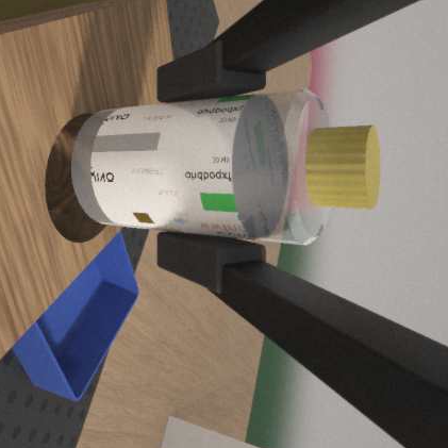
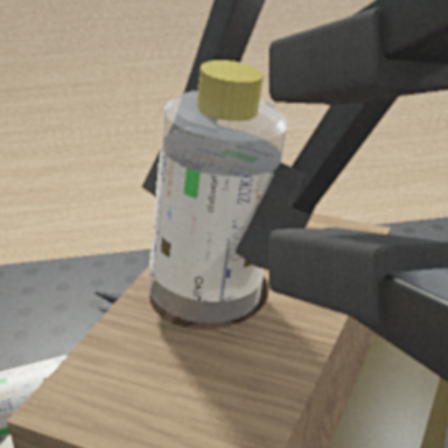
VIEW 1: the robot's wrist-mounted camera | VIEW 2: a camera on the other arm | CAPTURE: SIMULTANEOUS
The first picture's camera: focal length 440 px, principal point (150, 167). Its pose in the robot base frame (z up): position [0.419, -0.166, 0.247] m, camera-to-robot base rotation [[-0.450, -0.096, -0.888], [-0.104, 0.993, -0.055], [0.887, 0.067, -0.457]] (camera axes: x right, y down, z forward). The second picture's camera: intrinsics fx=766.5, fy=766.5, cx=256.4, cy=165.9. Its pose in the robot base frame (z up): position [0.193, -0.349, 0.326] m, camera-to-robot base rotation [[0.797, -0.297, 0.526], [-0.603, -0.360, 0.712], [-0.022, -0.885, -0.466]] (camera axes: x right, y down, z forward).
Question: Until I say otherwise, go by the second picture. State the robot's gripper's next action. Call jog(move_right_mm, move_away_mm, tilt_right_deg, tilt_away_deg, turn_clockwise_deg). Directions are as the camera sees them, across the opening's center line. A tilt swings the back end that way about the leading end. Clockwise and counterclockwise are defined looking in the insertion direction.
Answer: jog(2.0, 6.2, -9, -2, 0)
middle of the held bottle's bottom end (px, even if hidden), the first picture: (108, 167)
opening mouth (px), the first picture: (88, 178)
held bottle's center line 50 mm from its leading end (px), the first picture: (255, 167)
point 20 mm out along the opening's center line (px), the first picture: (144, 183)
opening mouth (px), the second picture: (209, 290)
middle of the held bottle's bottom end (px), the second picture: (203, 293)
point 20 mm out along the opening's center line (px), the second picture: (206, 241)
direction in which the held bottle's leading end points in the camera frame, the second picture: [-0.14, 0.90, 0.41]
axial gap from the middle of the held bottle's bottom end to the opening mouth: 4 mm
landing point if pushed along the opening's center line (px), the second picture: (204, 302)
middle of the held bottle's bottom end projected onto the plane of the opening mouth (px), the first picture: (98, 166)
